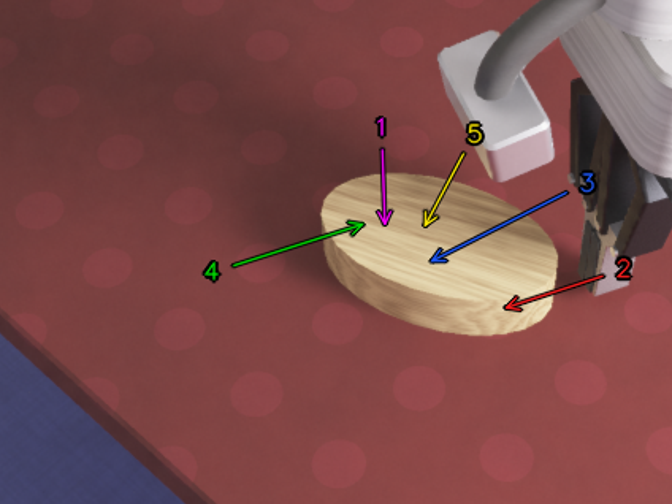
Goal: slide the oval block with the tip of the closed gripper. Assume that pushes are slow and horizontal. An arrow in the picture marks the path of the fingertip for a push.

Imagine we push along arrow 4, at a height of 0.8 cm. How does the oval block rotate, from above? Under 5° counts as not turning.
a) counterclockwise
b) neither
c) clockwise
c
